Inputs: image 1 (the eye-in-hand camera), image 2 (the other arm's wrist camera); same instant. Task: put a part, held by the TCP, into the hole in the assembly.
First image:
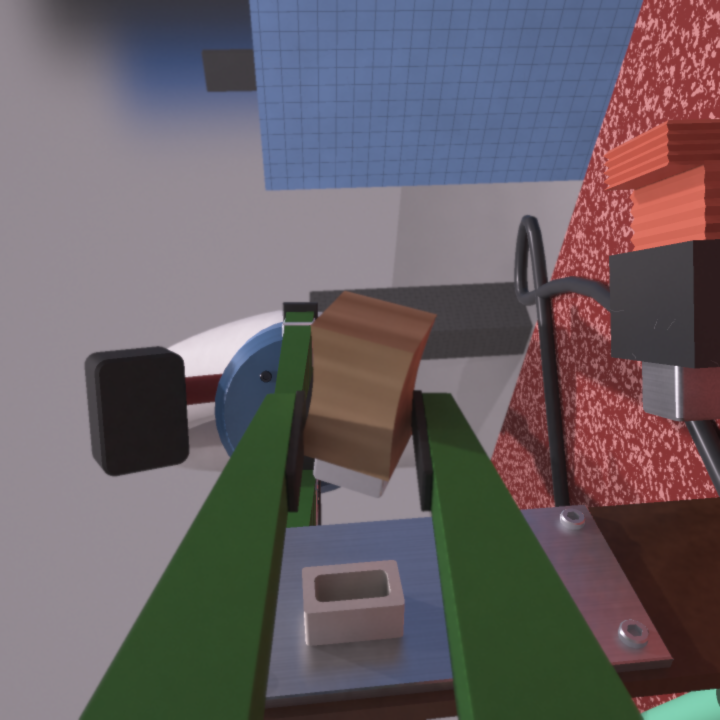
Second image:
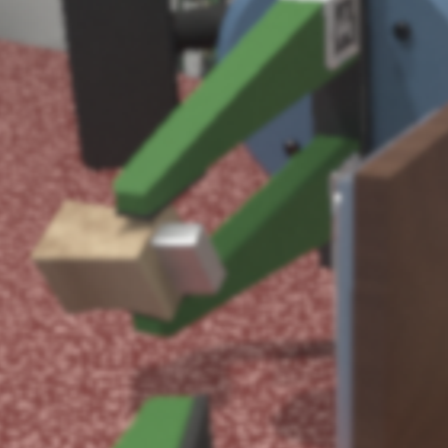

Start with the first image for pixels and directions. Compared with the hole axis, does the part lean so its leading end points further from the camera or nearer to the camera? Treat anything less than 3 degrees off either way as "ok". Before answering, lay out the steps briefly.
Leading end at (350, 480)
30 mm back along its center line: (375, 327)
If it were straight, that would be at (348, 327)
The difference has a component of 1.4 px further from the camera
At about 2.99 px/mm, that's 1.4 / 2.99 = 0.5 mm
Its tail end leans asin(0.5 / 30) = 1° that way, so its leading end points nearer to the camera
Answer: ok
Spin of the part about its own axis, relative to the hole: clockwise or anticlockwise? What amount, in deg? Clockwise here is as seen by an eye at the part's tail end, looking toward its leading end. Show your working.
Across its leading end, its midline runs from (318, 470) to (383, 490)
Matched to the hole, that would run from (316, 479) to (384, 481)
So it's rolled about 25° clockwise
Answer: Clockwise, 25 degrees
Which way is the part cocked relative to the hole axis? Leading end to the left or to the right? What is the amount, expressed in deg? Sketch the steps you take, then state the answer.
Leading end at (350, 480)
30 mm back along its center line: (375, 327)
If it were straight, that would be at (348, 327)
The difference has a component of 26.4 px to the right
At about 6.5 px/mm, that's 26.4 / 6.5 = 4.1 mm
Its tail end leans asin(4.1 / 30) = 8° that way, so its leading end points to the left
Answer: Left, 8 degrees
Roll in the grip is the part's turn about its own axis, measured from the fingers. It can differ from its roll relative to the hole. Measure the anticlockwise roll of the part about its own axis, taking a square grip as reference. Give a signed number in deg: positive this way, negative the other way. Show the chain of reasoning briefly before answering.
Across its leading end, its midline runs from (318, 470) to (383, 490)
Square in the fingers, that would run from (316, 476) to (384, 483)
So it's rolled about 19° clockwise
Answer: -19
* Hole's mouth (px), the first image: (352, 585)
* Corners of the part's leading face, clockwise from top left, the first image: (323, 462), (387, 482), (379, 499), (313, 477)
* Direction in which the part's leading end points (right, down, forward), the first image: [-0.13, 0.86, 0.48]
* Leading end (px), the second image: (209, 259)
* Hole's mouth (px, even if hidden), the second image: (347, 281)
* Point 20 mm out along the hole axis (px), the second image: (240, 264)
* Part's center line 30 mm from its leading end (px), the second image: (72, 258)
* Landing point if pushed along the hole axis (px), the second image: (348, 281)
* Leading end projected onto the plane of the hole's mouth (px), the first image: (352, 585)
